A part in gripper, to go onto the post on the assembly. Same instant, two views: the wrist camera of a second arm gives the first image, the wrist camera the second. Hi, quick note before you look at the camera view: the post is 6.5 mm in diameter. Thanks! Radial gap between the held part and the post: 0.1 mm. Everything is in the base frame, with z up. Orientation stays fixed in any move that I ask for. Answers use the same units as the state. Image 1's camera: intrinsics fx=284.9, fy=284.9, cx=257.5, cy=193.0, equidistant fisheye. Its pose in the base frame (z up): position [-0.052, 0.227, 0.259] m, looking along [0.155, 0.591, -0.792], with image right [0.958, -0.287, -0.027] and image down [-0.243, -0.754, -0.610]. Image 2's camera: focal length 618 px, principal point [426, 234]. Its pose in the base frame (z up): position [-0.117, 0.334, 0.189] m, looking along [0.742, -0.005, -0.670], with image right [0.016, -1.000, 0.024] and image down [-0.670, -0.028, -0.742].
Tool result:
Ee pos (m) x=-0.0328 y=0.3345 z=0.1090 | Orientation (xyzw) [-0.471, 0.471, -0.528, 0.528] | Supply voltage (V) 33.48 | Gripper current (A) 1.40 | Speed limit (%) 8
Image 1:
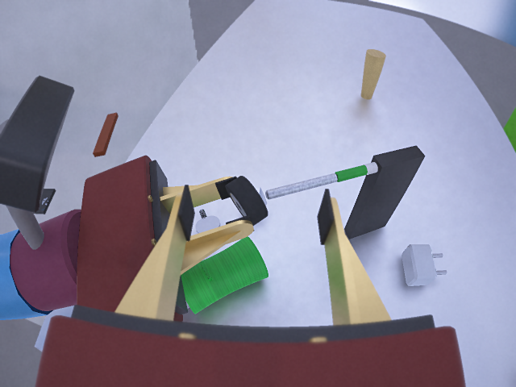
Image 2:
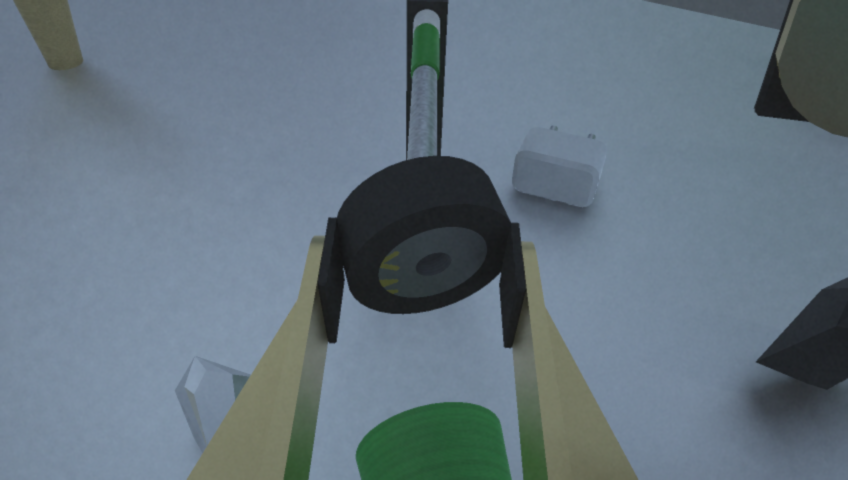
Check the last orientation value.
[-0.471, 0.471, -0.528, 0.528]

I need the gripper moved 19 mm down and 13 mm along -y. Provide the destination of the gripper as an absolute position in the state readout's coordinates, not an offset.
x=-0.0328 y=0.3215 z=0.0900
